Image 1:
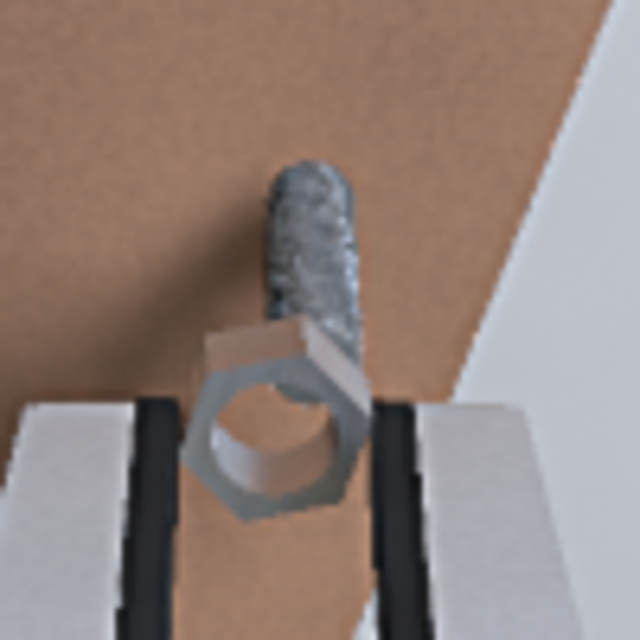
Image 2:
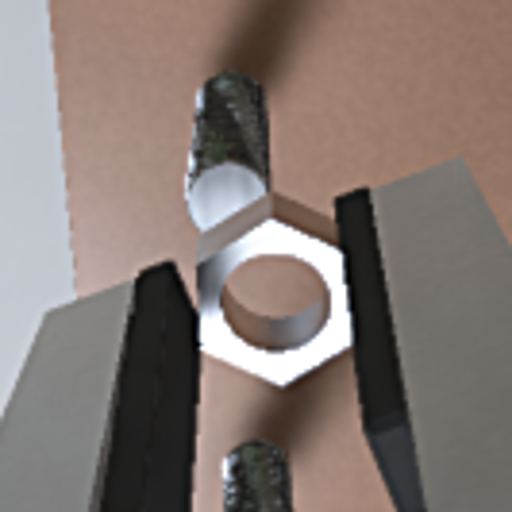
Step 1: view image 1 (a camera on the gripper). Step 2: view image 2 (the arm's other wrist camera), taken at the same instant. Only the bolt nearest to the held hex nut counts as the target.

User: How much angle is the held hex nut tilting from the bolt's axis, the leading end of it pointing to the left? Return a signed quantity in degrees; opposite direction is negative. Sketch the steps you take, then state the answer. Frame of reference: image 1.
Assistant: Leading end at (271, 397)
10 mm back along its center line: (278, 481)
If it were straight, that would be at (271, 488)
The difference has a component of 7.4 px to the right
At about 18.63 px/mm, that's 7.4 / 18.63 = 0.4 mm
Its back end leans asin(0.4 / 10) = 2° that way, so its leading end points to the left
Answer: +2

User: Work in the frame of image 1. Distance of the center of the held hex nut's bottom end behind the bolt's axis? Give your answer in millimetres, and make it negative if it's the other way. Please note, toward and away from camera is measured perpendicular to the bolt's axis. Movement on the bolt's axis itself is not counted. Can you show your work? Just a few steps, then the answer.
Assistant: Image 1: leading end at (271, 397), bolt at (313, 365)
Image 2: leading end at (277, 268), bolt at (228, 201)
Let g be the gap along the axis, d the offset away from image 1's camera, and s the offset to the right in image 1
s ≈ -2.5 mm
In image 1 it looks 1.7 mm out along the axis: 0.48 g + 0.88 d + 0.01 s = 1.7
In image 2 it looks 4.1 mm out along the axis: 0.34 g - 0.85 d + 0.39 s = 4.1
Solving: g = 8.4 mm, d = -2.6 mm
Answer: -2.6
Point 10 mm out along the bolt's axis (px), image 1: (315, 449)
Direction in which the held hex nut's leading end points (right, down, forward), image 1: [-0.01, -0.43, 0.90]
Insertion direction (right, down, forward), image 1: [0.03, -0.46, 0.89]
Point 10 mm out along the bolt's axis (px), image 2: (226, 255)
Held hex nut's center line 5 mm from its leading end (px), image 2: (276, 302)
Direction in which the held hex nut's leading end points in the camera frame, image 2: [-0.01, -0.31, 0.95]
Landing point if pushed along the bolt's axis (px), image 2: (275, 221)
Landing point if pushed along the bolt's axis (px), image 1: (272, 327)
